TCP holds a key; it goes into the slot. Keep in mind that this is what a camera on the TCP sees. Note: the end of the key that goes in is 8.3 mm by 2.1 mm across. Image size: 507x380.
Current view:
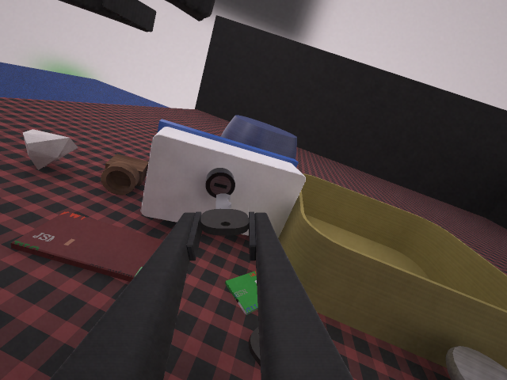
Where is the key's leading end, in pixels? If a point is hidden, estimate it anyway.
(223, 195)
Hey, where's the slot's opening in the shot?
(220, 185)
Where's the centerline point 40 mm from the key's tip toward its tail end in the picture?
(225, 224)
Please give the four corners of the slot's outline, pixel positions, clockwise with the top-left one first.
(214, 182), (227, 185), (226, 188), (213, 185)
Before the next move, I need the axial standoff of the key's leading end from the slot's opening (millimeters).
19 mm
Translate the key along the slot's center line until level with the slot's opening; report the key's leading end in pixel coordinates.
(221, 182)
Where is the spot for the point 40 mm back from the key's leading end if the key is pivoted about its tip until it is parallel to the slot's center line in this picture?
(228, 236)
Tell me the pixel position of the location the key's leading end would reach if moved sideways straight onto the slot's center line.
(222, 199)
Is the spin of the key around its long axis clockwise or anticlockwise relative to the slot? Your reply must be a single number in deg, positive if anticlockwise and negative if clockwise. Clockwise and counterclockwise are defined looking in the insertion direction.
14
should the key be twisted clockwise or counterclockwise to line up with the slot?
clockwise
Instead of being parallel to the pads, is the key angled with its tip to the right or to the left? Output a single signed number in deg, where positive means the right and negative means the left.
-6
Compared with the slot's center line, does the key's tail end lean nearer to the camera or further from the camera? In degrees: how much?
Nearer, 9 deg
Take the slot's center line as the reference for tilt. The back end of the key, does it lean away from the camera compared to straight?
No
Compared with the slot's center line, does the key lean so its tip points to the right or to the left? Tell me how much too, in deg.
Right, 1 deg
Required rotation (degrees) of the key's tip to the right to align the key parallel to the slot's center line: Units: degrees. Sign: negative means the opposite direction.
-1
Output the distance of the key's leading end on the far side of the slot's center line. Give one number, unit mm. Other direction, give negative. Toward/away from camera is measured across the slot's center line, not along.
-3
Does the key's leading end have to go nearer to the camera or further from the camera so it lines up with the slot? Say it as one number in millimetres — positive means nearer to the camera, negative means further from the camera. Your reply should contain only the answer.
-3
